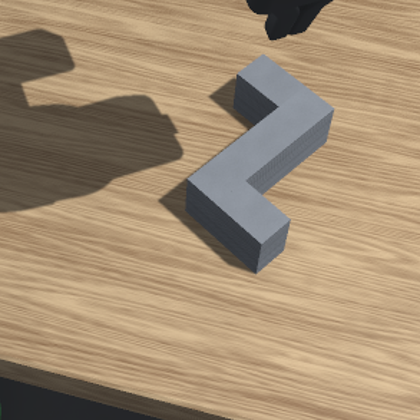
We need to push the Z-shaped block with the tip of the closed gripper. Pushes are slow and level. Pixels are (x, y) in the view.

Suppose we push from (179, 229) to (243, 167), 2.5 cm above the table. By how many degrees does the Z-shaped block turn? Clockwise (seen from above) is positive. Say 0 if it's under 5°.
0
